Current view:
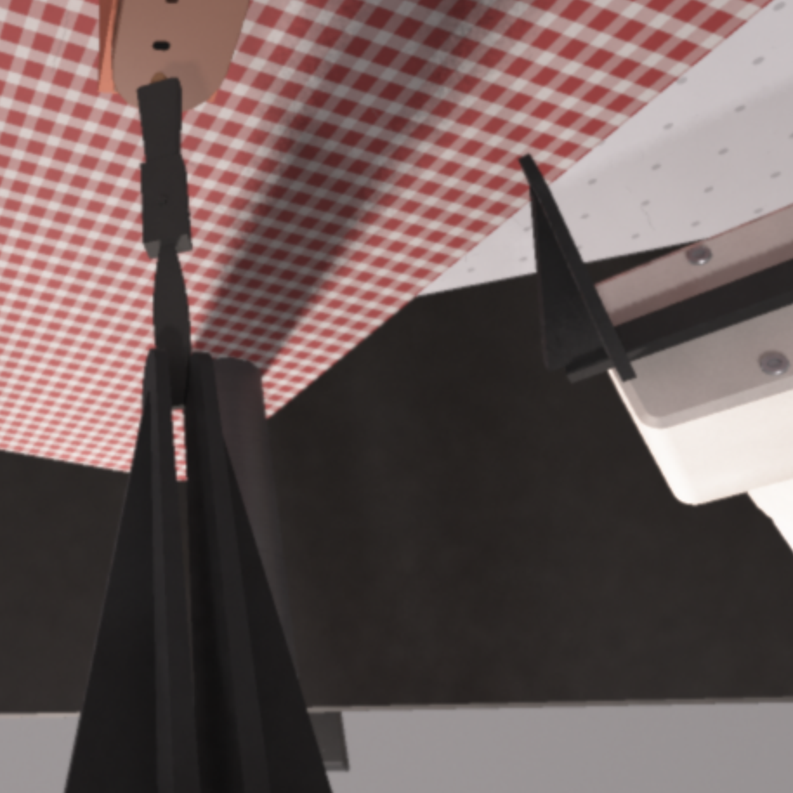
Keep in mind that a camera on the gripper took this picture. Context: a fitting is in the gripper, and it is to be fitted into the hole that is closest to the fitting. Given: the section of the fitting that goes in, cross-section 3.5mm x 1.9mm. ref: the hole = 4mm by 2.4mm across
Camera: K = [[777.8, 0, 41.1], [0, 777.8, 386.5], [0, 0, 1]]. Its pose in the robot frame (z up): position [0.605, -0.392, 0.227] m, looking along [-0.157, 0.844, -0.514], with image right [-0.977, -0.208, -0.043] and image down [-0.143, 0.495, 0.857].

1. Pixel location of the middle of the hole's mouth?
[161, 45]
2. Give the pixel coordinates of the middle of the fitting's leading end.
[158, 73]
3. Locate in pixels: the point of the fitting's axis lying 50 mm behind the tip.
[168, 267]
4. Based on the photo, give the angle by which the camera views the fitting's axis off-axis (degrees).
40°
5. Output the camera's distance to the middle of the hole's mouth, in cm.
18.7 cm
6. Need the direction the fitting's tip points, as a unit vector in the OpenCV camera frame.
[0.04, -0.88, 0.48]
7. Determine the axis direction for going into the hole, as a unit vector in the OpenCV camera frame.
[0.04, -0.86, 0.51]
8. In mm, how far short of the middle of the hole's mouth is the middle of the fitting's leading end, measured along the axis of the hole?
11.5 mm
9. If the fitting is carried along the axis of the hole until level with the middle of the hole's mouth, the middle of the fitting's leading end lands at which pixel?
[156, 39]
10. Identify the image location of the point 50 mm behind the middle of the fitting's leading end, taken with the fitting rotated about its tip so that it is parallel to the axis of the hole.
[168, 259]
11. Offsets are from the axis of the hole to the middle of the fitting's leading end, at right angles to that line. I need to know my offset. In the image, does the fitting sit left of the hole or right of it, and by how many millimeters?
Left of it, 0.9 mm
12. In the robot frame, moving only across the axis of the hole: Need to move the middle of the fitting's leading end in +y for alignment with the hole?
yes
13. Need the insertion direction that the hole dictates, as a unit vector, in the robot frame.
[0.00, 0.00, -1.00]
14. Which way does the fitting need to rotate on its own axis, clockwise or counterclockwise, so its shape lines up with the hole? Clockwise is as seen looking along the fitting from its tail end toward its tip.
clockwise
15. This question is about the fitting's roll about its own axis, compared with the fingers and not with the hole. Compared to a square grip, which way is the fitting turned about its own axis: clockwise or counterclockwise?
counterclockwise
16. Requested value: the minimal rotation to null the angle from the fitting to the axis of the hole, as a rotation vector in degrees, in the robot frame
[2, 1, 0]
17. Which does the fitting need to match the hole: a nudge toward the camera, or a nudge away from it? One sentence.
It needs a nudge away from the camera.
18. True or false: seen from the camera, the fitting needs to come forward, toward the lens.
False
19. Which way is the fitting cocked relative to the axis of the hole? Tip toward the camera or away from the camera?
toward
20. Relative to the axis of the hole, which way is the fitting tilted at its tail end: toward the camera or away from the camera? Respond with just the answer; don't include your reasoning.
away
